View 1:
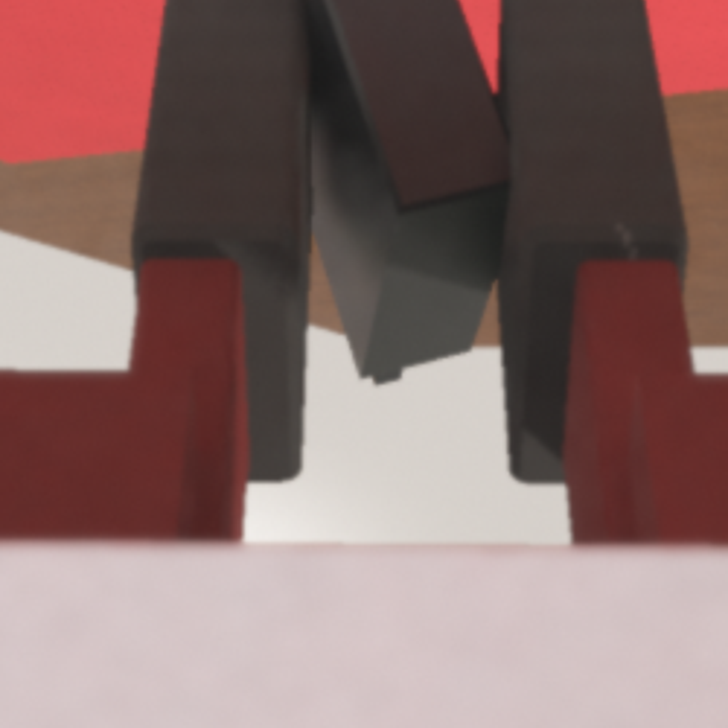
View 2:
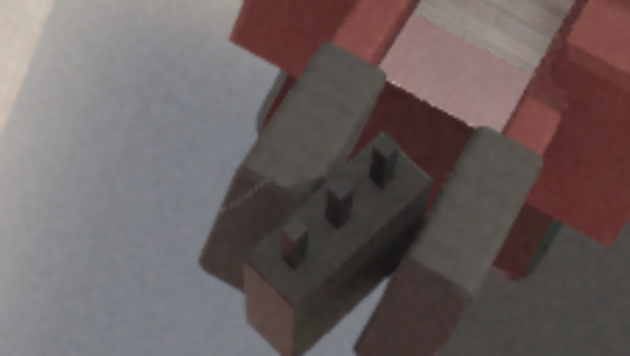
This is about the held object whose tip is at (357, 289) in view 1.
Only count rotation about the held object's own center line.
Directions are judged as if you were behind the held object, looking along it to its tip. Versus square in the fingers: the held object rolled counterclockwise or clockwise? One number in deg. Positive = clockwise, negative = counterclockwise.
-17
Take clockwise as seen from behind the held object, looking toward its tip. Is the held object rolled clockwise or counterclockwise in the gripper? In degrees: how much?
17 deg counterclockwise
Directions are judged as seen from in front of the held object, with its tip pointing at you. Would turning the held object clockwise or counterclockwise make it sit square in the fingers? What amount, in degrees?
17 deg counterclockwise
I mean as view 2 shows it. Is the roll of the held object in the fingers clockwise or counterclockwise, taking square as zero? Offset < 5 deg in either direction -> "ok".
Clockwise
